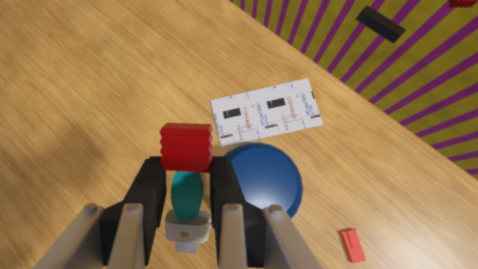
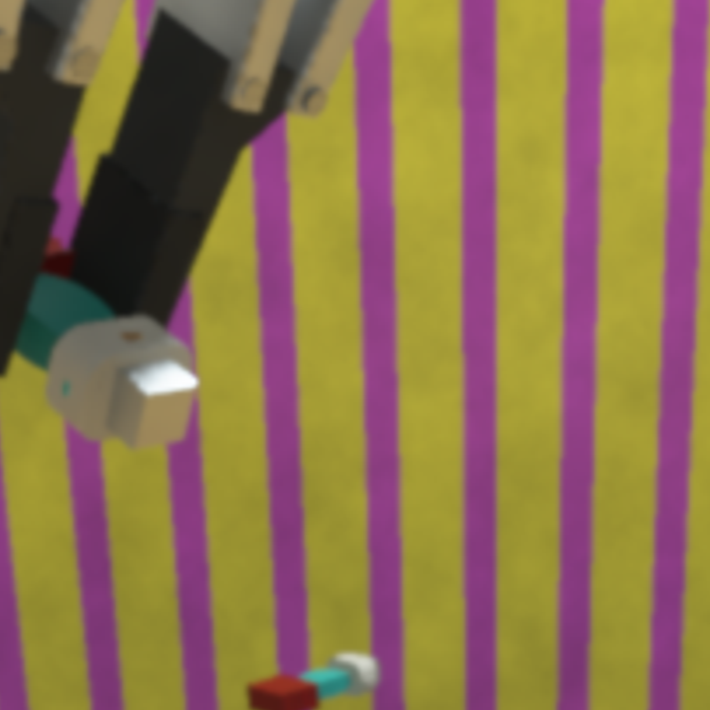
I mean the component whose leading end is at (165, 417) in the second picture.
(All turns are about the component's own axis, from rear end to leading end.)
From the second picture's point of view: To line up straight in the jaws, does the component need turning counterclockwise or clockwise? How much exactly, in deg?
7.8° clockwise
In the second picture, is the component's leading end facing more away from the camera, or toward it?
toward
